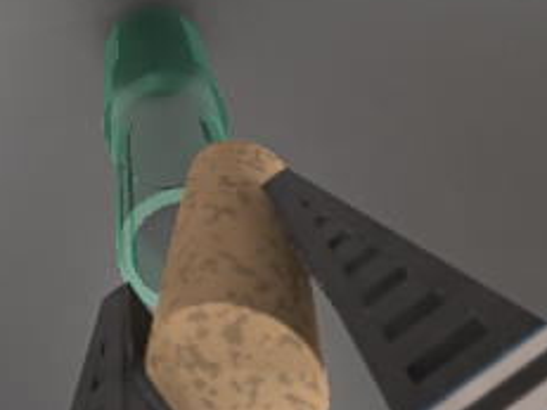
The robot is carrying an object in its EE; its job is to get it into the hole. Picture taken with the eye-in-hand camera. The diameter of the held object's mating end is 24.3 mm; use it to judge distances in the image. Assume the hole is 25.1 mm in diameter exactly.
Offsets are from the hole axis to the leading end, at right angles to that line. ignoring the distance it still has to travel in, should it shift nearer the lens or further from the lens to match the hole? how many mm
further from the lens, 15.5 mm
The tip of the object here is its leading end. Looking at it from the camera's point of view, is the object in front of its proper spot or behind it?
front
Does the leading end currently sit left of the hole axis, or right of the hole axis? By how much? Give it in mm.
14.5 mm right
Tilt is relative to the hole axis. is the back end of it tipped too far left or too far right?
left
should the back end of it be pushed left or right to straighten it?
right
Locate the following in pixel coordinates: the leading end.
(240, 187)
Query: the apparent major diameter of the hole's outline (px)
112
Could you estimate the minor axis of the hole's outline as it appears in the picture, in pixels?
100
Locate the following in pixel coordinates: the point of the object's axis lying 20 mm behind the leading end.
(237, 261)
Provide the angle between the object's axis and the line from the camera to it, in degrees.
36.5
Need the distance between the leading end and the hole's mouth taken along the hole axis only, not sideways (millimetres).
4.0
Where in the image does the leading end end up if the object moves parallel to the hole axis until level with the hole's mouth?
(236, 176)
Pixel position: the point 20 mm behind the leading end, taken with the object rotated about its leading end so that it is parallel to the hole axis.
(264, 259)
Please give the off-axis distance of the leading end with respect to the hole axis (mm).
21.2
